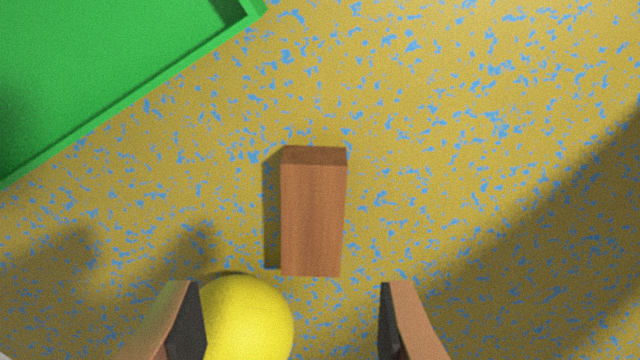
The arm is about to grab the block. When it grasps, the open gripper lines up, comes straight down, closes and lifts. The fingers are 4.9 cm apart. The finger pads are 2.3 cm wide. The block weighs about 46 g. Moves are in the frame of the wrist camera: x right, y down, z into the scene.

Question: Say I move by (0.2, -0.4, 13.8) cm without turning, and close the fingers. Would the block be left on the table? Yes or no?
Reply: Yes

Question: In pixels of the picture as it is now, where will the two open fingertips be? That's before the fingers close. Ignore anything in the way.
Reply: (267, 237) and (351, 237)

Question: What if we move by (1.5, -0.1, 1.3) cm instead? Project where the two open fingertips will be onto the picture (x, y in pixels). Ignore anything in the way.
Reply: (262, 296) and (422, 296)

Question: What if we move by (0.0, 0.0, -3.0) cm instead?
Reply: (167, 354) and (396, 354)

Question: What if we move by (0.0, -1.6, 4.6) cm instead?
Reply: (233, 237) and (363, 237)

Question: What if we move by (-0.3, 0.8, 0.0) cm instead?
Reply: (193, 342) and (368, 342)

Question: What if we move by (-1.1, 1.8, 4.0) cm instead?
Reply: (202, 329) and (335, 329)

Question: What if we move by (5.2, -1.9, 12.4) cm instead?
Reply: (355, 212) and (444, 212)
